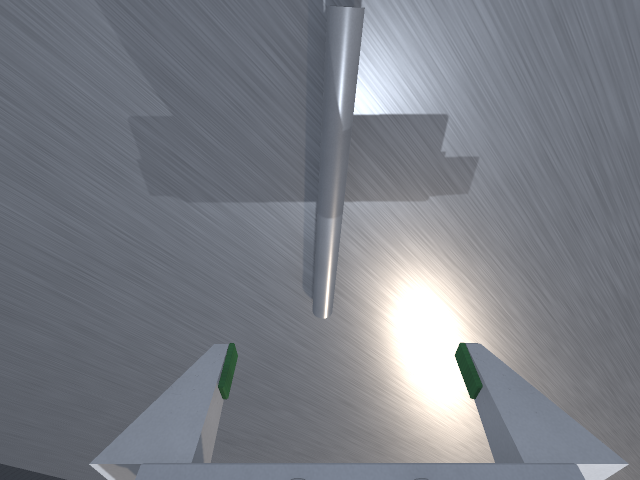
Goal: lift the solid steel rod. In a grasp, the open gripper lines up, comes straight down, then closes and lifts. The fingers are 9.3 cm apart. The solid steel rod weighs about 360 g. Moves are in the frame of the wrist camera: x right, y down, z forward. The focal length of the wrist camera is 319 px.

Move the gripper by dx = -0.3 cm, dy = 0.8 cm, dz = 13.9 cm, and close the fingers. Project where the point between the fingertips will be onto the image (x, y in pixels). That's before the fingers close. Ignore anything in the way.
(329, 303)

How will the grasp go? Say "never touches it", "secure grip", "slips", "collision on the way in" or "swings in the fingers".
swings in the fingers
